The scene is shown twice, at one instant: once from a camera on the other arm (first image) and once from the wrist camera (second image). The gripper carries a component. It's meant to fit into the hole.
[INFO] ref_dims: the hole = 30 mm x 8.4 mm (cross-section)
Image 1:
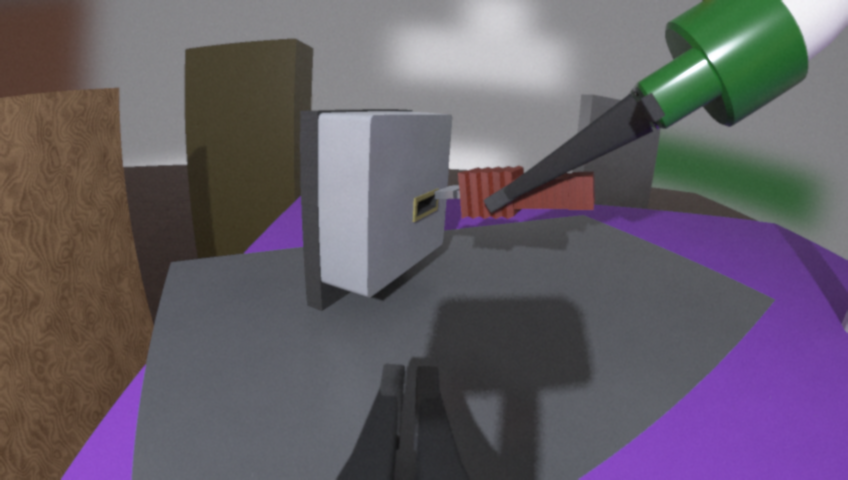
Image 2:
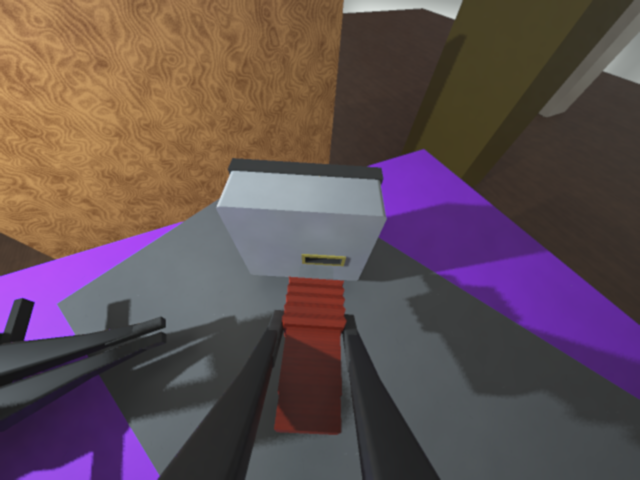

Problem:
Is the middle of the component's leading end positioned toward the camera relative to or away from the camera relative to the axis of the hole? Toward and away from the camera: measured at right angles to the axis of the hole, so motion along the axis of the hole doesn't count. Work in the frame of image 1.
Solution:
toward
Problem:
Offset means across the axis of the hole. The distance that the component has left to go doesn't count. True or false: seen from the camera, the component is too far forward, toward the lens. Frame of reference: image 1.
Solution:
True
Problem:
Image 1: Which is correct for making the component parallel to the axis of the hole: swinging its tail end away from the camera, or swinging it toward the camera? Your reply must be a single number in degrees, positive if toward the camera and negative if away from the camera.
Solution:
-2.9
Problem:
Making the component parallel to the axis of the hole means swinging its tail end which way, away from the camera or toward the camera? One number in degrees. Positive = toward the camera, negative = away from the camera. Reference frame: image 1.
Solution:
-2.9
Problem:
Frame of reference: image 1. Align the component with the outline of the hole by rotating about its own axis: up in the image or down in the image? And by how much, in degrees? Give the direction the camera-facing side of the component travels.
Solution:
down, 1.4 degrees
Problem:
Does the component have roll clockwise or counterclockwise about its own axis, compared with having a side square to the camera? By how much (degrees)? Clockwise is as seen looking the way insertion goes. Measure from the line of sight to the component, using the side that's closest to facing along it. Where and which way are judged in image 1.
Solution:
counterclockwise, 8.1 degrees
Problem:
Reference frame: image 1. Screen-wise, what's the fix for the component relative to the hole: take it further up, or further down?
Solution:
Take it further down on the screen.
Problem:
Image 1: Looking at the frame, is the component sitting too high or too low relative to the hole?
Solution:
Too high
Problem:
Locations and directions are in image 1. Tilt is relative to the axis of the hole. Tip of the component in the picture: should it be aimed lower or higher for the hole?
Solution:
higher
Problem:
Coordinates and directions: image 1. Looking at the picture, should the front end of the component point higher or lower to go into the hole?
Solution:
higher
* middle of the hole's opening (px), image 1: [427, 204]
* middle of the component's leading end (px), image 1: [442, 192]
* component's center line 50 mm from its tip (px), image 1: [516, 190]
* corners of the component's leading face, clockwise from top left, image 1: [434, 191], [449, 186], [450, 192], [435, 198]
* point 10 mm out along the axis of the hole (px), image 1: [440, 206]
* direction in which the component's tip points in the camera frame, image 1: [-0.89, -0.02, 0.46]
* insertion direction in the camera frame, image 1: [-0.89, -0.20, 0.40]
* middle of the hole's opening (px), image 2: [323, 260]
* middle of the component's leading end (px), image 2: [316, 268]
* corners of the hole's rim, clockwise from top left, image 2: [306, 257], [341, 259], [339, 264], [306, 262]
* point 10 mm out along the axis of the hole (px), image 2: [322, 271]
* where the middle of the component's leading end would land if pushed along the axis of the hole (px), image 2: [317, 253]
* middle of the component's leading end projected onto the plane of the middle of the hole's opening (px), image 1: [424, 189]
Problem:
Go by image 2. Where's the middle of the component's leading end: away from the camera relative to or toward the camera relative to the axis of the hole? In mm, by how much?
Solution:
toward, 12.0 mm
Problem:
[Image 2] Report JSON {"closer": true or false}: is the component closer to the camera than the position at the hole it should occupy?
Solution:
{"closer": true}
